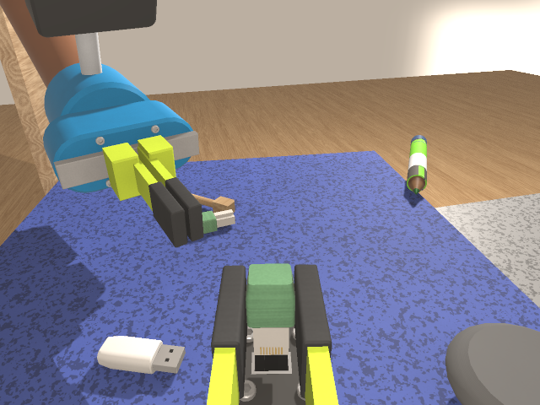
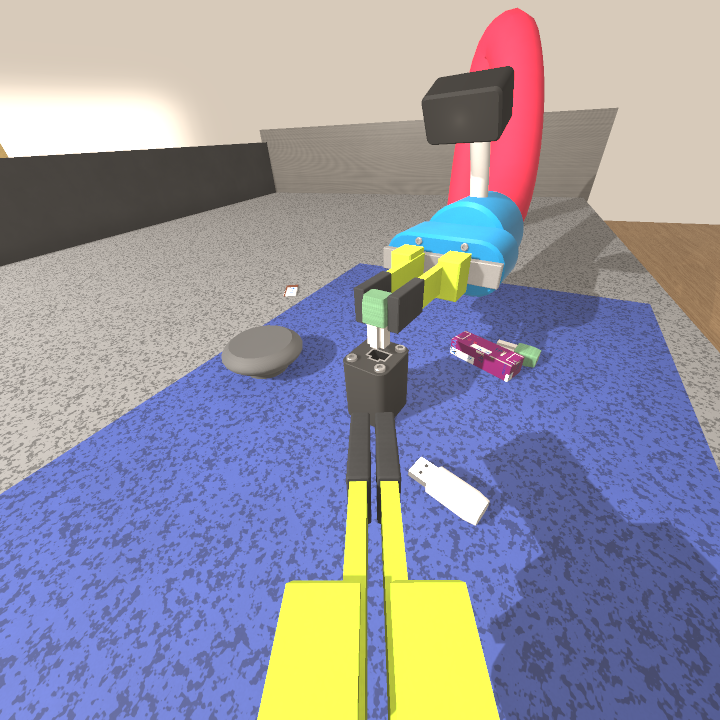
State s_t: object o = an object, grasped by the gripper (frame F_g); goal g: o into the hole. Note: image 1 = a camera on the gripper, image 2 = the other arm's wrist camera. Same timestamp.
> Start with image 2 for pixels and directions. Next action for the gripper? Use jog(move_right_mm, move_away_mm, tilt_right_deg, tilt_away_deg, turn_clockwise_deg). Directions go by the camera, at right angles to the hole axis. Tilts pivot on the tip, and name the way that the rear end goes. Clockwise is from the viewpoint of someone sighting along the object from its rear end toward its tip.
jog(0.0, -0.1, 0, 0, 0)
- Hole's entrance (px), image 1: (271, 362)
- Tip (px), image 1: (271, 347)
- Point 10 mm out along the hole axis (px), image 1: (271, 342)
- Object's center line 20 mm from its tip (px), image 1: (270, 303)
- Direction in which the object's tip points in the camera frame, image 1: [0.02, 0.88, 0.47]
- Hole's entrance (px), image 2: (378, 354)
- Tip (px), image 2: (378, 343)
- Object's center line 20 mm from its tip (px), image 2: (378, 314)
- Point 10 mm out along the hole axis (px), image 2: (378, 340)
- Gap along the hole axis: 7.8 mm
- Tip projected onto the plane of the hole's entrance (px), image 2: (378, 354)
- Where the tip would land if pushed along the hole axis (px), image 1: (271, 362)
